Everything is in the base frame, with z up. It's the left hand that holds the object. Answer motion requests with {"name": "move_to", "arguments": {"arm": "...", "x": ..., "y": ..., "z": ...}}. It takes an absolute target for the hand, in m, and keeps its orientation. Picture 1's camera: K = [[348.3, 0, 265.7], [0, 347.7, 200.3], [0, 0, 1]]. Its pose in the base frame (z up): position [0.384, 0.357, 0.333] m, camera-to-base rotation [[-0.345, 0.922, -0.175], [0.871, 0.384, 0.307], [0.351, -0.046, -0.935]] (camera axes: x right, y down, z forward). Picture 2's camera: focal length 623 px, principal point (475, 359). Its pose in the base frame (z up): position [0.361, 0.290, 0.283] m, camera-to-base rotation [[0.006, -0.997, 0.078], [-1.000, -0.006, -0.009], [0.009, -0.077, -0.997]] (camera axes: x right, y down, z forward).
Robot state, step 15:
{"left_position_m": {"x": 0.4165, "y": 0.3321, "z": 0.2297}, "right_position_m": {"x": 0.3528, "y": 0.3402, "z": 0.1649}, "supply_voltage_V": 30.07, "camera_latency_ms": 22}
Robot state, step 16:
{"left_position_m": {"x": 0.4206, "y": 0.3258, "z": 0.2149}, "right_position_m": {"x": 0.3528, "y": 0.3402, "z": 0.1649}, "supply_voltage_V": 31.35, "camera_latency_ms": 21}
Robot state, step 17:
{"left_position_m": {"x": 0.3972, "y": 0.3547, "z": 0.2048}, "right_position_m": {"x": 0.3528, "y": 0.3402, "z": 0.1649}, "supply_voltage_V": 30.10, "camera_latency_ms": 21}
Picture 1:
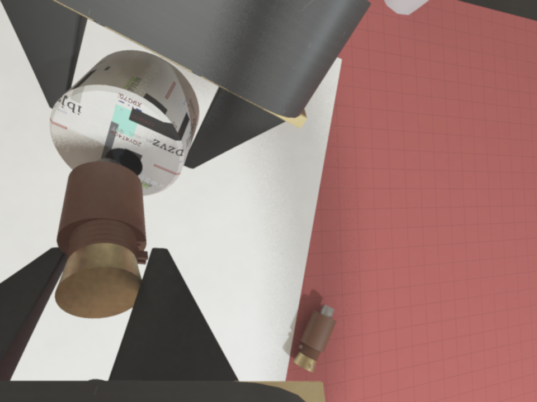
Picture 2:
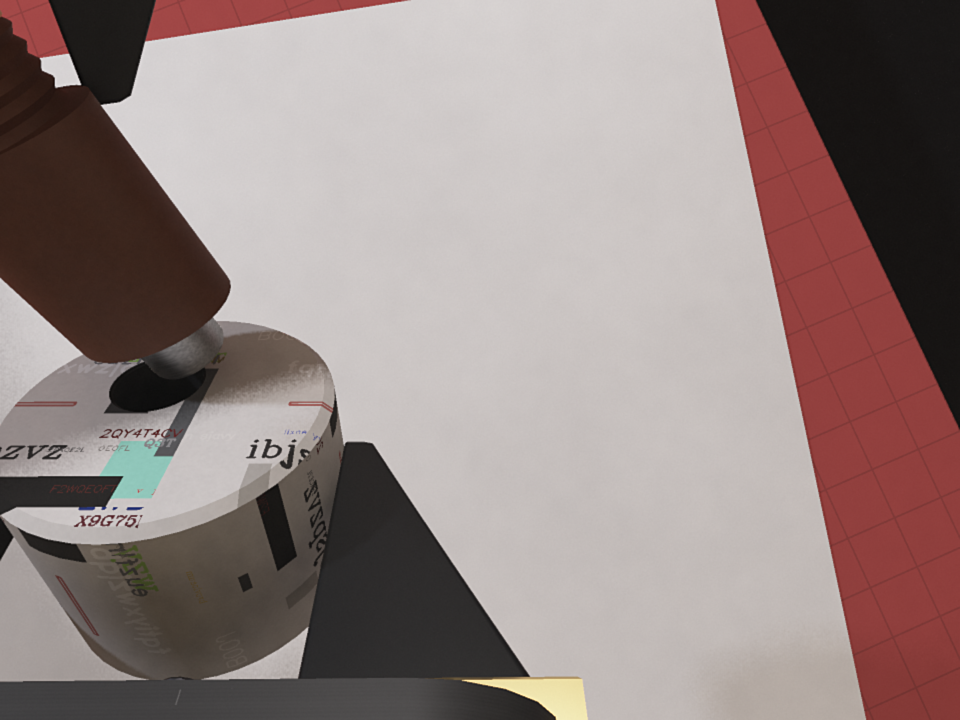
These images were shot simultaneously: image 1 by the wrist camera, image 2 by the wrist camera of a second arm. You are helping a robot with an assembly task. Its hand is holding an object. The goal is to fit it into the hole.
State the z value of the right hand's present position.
0.1649 m
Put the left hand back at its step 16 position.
{"name": "move_to", "arguments": {"arm": "left", "x": 0.4206, "y": 0.3258, "z": 0.2149}}
